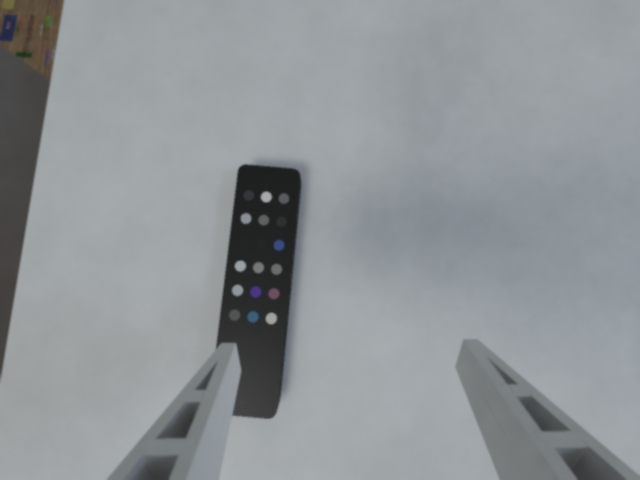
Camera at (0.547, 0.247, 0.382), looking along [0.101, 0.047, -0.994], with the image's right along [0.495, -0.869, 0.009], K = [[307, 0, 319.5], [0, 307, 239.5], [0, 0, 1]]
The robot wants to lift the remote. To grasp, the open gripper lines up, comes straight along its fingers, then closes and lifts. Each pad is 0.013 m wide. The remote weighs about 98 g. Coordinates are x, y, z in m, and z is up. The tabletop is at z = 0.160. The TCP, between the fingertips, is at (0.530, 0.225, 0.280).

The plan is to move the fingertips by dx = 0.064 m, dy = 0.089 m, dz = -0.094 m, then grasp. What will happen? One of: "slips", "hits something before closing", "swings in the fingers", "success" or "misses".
misses

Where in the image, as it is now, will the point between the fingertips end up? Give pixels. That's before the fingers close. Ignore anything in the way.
(264, 162)

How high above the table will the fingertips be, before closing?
0.025 m
